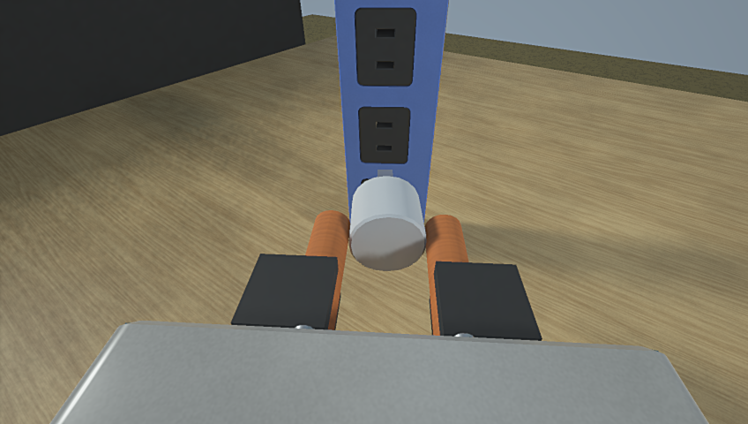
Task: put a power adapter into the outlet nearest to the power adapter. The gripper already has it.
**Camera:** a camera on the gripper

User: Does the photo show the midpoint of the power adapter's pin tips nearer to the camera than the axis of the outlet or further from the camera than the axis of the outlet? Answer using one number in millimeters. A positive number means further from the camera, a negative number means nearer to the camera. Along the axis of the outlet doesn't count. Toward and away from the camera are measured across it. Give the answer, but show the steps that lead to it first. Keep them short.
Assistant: Tip at [384, 183], outlet at [384, 137]
Gap along the axis ≈ 33.1 mm
Pushed straight in, it lands at [386, 146]
Its miss has a component of 9.5 px further from the camera
Scale that way ≈ 1.78 px/mm
Offset = 9.5 / 1.78 = 5.3 mm
So: +5.3

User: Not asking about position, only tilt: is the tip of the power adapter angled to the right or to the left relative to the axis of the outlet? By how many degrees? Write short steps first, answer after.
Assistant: Tip at [384, 183]
30 mm back along its center line: [386, 226]
If it were straight, that would be at [382, 229]
The difference has a component of 4.5 px to the right
At about 2.71 px/mm, that's 4.5 / 2.71 = 1.7 mm
Its back end leans asin(1.7 / 30) = 3° that way, so its tip points to the left
So: 3° left

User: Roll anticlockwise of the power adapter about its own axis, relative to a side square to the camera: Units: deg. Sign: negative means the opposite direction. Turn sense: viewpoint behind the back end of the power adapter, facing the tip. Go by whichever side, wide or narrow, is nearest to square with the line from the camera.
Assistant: -4

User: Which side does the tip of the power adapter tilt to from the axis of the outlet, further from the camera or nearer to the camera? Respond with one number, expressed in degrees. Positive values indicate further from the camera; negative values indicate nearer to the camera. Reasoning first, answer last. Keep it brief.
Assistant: If it were straight, the power adapter would be seen about 35° from end-on
It's seen about 32° from end-on
Its back end leans 35 - 32 = 3° nearer to the camera, so its tip points further from the camera
So: +3

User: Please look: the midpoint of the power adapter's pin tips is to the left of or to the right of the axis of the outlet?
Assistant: Right

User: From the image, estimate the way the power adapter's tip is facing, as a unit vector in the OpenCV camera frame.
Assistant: [0.00, -0.60, 0.80]

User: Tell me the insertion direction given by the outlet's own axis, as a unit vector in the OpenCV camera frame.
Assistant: [0.05, -0.63, 0.77]

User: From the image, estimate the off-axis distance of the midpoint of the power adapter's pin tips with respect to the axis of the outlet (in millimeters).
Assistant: 5.6

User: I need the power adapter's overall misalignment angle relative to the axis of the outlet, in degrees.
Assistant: 4
